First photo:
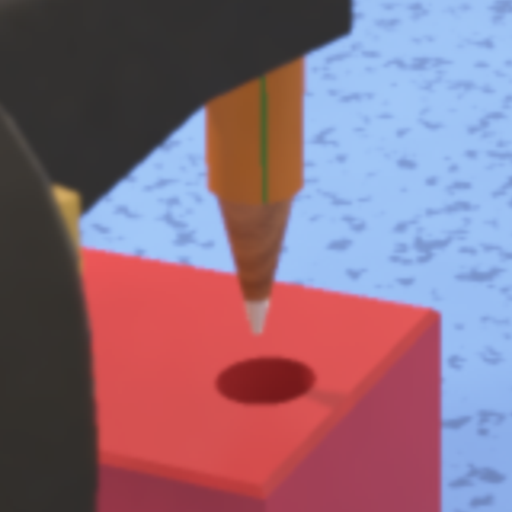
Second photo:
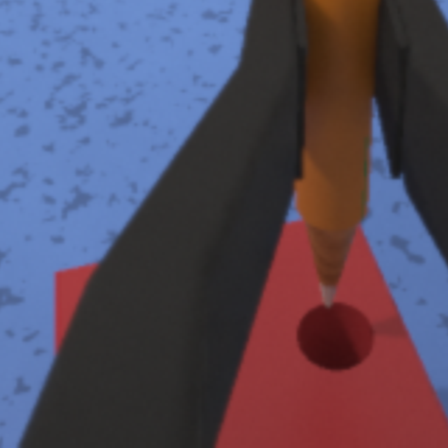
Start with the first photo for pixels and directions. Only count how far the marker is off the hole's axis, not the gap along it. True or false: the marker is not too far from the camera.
False
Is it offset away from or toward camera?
Away
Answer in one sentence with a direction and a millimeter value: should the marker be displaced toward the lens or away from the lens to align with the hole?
It should be displaced 1.2 mm toward the lens.
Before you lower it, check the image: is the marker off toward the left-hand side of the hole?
Yes
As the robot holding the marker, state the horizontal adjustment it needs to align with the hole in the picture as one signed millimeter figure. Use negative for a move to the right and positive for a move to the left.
-0.8 mm
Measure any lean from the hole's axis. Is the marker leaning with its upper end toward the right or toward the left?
Its upper end is leaning toward the right.
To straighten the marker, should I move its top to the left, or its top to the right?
Top to the left
